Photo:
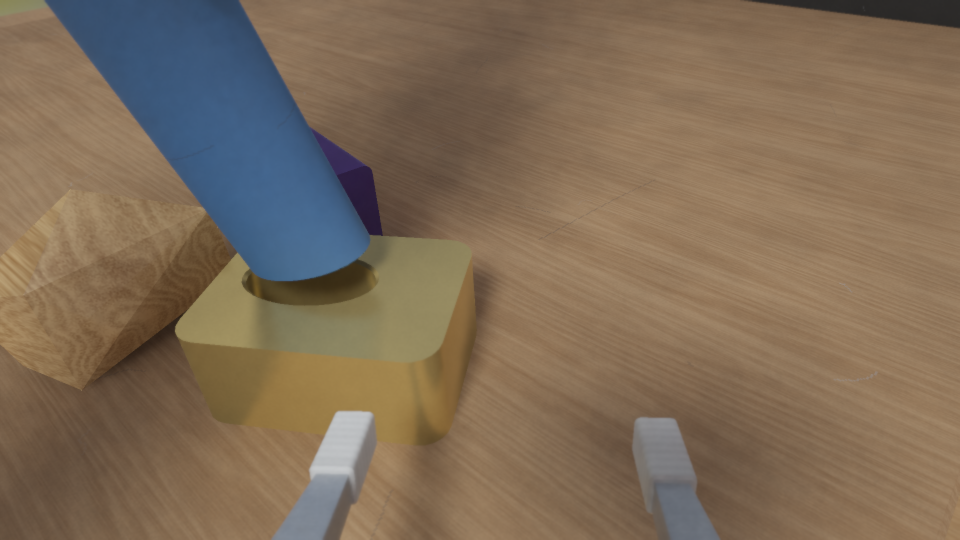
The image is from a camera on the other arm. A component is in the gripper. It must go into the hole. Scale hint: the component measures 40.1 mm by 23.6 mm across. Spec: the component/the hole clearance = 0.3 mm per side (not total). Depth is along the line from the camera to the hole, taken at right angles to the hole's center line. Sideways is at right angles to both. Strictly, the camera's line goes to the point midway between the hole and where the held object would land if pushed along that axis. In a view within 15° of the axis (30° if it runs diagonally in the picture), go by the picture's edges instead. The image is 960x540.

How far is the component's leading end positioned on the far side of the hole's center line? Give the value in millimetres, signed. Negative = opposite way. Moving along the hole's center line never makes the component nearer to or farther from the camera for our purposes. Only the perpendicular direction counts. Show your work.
Tip at (311, 254), hole at (310, 277)
Gap along the axis ≈ 6.8 mm
Pushed straight in, it lands at (315, 272)
Its miss has a component of 3.6 px further from the camera
Scale that way ≈ 1.85 px/mm
Offset = 3.6 / 1.85 = 1.9 mm
Final answer: 1.9
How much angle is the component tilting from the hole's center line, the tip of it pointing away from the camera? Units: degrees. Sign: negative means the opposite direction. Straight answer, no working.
3
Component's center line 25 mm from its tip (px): (268, 189)
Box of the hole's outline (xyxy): [245, 254, 375, 303]
